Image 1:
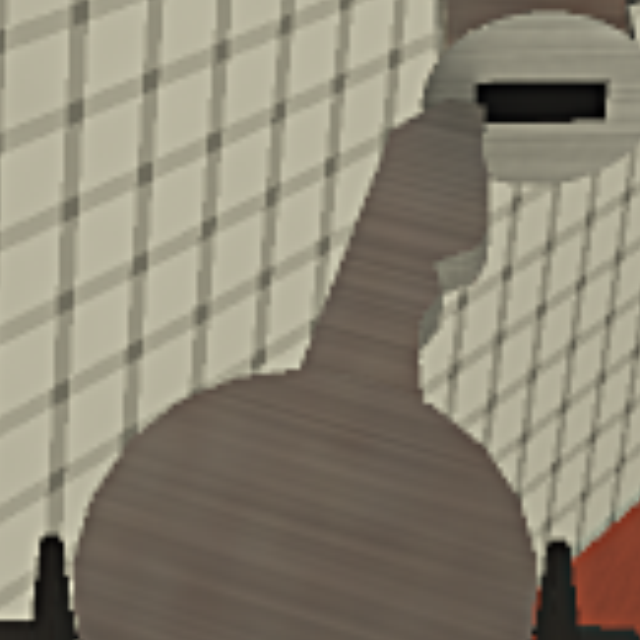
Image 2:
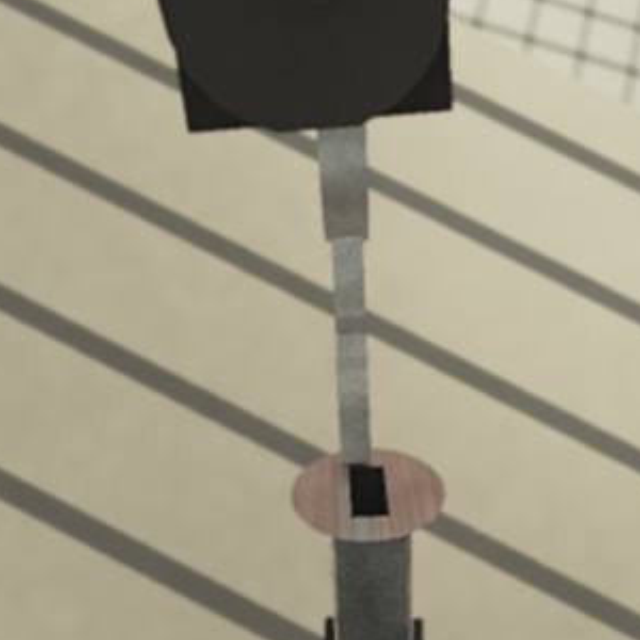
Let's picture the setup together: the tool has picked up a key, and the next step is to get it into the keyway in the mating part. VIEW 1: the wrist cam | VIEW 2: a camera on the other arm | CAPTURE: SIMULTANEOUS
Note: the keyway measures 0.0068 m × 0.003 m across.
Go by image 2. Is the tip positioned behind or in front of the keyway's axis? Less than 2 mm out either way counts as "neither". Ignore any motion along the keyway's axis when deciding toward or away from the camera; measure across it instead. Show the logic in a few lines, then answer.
Image 2: tip at (356, 459), keyway at (368, 491)
Image 1: tip at (466, 120), keyway at (540, 101)
Let g be the gap along the axis, d the offset away from image 2's camera, and s the offset to the right in image 2
s ≈ -0.9 mm
In image 2 it looks 2.6 mm out along the axis: 0.82 g + 0.58 d = 2.6
In image 1 it looks -4.0 mm across the axis (right is positive): -0.99 d + 0.17 s = -4.0
Solving: g = 0.4 mm, d = 3.9 mm
Answer: Behind
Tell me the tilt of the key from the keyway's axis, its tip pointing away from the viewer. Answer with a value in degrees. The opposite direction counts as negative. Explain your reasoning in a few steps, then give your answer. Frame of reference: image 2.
If it were straight, the key would be seen about 57° from end-on
It's seen about 74° from end-on
Its tail end leans 74 - 57 = 17° away from the viewer, so its tip points toward the viewer
Answer: -17
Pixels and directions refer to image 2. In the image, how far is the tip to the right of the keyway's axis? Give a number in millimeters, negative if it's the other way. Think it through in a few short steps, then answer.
Tip at (356, 459), keyway at (368, 491)
Gap along the axis ≈ 0.5 mm
Pushed straight in, it lands at (356, 464)
Its miss has a component of 11.0 px to the left
Scale that way ≈ 12.07 px/mm
Offset = 11.0 / 12.07 = 0.9 mm
Answer: -0.9
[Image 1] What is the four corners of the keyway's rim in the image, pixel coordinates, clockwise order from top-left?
(475, 82), (607, 79), (604, 120), (474, 123)
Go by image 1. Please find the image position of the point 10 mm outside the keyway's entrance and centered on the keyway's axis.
(562, 249)
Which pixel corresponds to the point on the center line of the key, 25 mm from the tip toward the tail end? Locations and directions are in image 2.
(344, 163)
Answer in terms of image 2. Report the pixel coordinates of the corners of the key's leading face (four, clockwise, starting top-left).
(341, 456), (371, 455), (371, 462), (340, 463)
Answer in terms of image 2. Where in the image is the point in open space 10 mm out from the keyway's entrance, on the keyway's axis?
(365, 380)
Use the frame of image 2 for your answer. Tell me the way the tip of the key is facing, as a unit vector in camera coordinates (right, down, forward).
[0.04, 1.00, 0.05]
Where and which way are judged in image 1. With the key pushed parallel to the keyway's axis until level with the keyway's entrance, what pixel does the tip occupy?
(465, 113)
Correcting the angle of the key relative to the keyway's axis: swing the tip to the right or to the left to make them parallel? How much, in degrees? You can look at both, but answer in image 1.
Left, 18°
